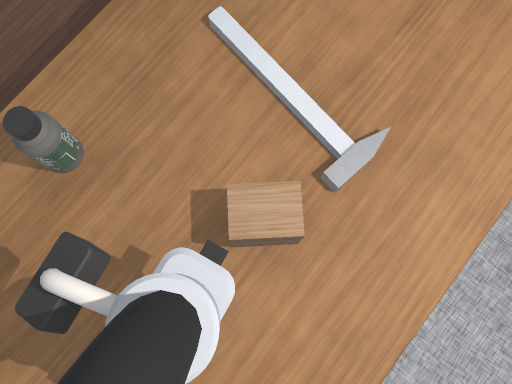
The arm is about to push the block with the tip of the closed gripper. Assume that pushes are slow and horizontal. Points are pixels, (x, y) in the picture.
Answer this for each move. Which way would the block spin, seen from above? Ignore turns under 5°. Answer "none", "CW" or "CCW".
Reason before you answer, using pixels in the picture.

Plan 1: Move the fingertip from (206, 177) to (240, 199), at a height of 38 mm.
Center of mass: (264, 216)
The line of the push goes through the center of mass.
That leaves almost no lever to turn it.
Answer: none
